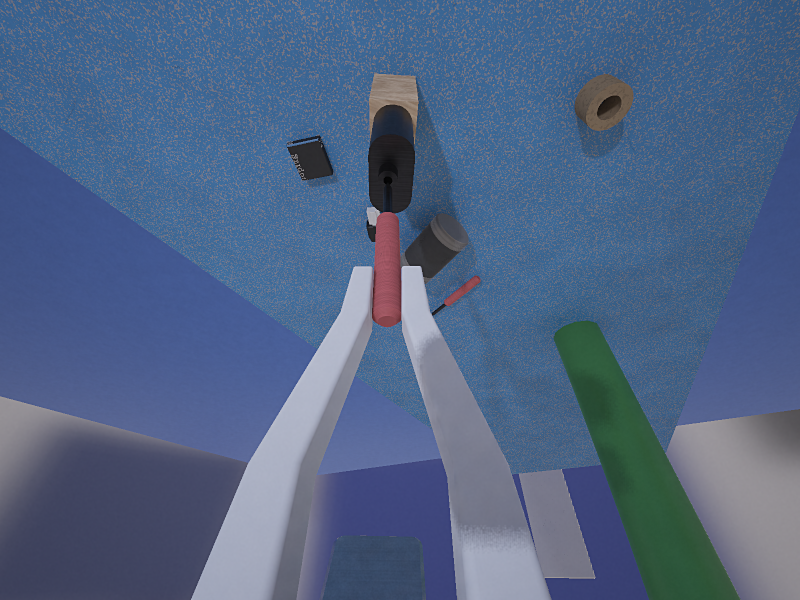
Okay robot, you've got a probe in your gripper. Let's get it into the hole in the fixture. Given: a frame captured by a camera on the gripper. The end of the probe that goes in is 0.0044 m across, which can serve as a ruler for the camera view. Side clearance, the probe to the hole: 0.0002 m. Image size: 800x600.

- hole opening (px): x=387, y=180
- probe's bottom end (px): x=387, y=182
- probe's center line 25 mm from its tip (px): x=387, y=209
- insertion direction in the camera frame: [0.00, -0.76, 0.66]
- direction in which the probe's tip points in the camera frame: [-0.02, -0.75, 0.66]
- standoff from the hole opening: 1.3 mm
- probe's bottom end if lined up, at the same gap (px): x=387, y=181
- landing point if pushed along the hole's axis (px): x=387, y=181
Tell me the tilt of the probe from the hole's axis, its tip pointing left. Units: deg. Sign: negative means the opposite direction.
1
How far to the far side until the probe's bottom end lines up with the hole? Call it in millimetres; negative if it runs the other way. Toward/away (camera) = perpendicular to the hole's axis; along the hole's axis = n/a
-0.6
